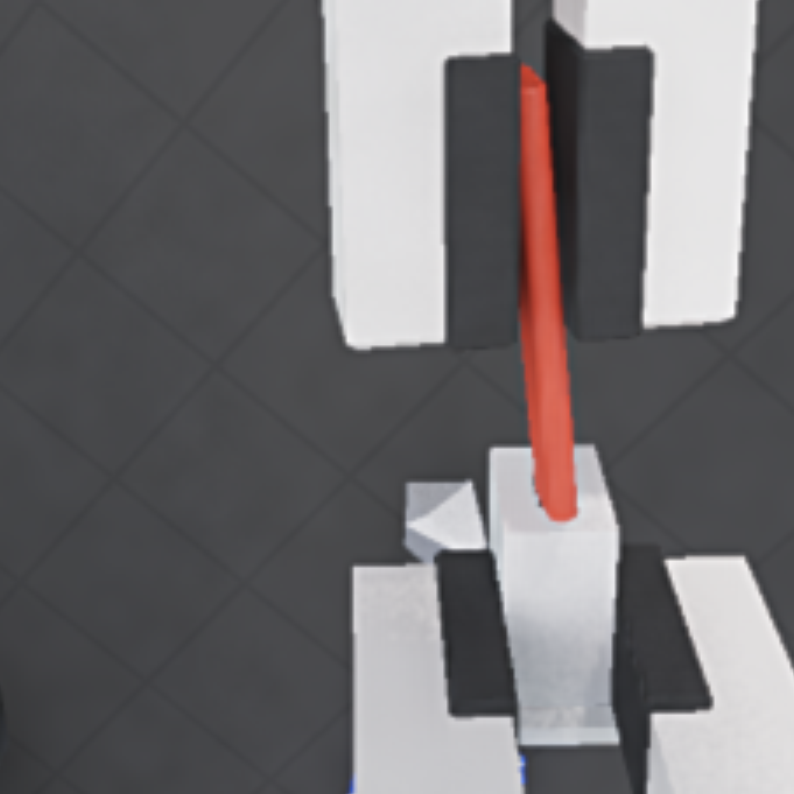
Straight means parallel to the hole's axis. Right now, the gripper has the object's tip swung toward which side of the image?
Right
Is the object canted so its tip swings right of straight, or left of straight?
Right
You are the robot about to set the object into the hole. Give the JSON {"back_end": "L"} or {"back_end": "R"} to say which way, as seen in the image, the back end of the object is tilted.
{"back_end": "L"}
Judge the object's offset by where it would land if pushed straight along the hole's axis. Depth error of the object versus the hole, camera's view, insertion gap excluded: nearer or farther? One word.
nearer
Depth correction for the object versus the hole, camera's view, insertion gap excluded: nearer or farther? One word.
farther
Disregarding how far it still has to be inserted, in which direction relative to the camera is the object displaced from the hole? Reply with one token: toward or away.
toward
